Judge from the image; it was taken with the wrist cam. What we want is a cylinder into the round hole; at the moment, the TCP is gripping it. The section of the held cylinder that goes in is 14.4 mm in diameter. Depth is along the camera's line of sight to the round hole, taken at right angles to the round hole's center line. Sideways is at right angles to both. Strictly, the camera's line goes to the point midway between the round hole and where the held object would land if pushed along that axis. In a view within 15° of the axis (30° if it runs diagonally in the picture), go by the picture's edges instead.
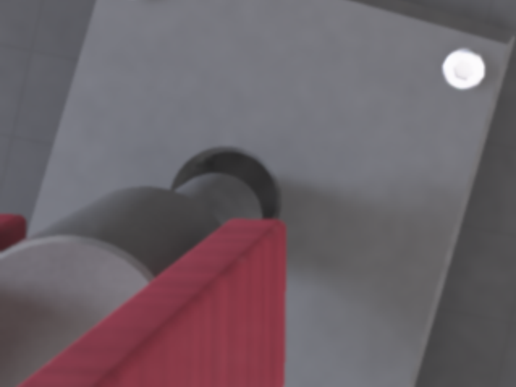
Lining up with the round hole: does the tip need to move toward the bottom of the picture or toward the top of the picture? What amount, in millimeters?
1.1 mm up
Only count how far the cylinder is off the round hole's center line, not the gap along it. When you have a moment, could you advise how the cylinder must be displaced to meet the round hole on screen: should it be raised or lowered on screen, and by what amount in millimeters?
Raised, 1.1 mm
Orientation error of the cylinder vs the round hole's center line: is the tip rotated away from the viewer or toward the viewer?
away
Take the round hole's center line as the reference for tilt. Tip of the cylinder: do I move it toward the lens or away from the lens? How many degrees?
Toward the lens, 3°
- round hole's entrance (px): [225, 201]
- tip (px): [214, 219]
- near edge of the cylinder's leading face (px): [251, 190]
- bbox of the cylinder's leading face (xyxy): [166, 173, 261, 265]
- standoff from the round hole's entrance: 3.8 mm
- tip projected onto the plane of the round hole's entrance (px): [225, 210]
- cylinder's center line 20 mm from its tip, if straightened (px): [139, 278]
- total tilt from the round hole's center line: 3°
